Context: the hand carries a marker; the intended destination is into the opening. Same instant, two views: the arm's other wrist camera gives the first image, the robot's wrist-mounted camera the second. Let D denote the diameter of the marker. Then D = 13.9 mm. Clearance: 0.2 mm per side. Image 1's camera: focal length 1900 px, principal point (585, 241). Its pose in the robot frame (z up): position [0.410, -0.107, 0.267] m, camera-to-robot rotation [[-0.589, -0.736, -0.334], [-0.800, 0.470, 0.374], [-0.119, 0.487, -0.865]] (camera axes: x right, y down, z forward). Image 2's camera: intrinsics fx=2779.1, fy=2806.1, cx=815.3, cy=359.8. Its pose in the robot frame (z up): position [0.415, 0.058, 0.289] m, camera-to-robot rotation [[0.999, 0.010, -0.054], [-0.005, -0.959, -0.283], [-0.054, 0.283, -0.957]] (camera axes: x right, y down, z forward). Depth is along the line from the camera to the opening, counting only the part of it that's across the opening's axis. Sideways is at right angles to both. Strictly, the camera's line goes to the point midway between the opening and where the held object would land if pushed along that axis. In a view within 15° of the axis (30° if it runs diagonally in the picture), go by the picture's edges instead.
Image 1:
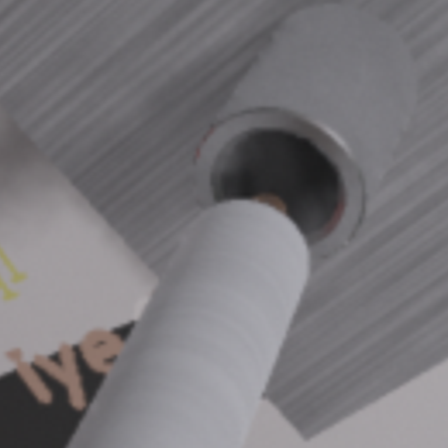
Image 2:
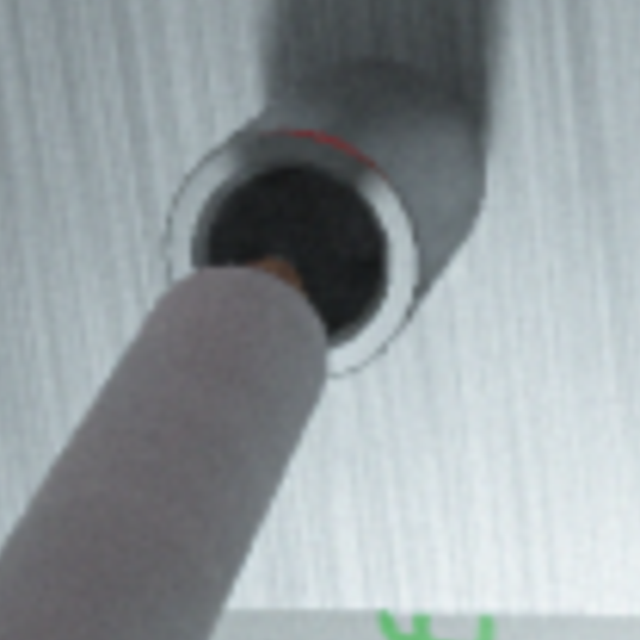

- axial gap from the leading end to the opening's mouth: 1.5 mm
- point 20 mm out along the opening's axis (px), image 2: (227, 327)
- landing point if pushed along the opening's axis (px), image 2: (290, 257)
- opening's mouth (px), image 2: (291, 258)
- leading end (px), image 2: (285, 262)
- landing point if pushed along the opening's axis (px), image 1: (278, 190)
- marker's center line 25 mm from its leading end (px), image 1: (232, 287)
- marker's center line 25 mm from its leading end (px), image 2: (214, 394)
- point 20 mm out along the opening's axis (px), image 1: (230, 274)
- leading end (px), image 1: (274, 196)
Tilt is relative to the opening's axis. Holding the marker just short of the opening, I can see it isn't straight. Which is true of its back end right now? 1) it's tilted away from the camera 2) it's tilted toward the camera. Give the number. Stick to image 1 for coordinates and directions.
2
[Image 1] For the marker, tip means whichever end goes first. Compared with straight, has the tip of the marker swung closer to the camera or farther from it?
farther
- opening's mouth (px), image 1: (278, 189)
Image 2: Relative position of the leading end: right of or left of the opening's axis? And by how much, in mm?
0.1 mm left
